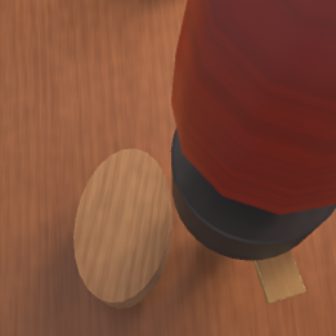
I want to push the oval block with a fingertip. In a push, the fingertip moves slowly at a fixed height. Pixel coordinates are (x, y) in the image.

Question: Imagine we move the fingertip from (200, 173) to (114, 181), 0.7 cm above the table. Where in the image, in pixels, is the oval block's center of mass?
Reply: (126, 230)

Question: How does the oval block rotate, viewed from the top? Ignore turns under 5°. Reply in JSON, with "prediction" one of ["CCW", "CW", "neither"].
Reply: {"prediction": "CCW"}
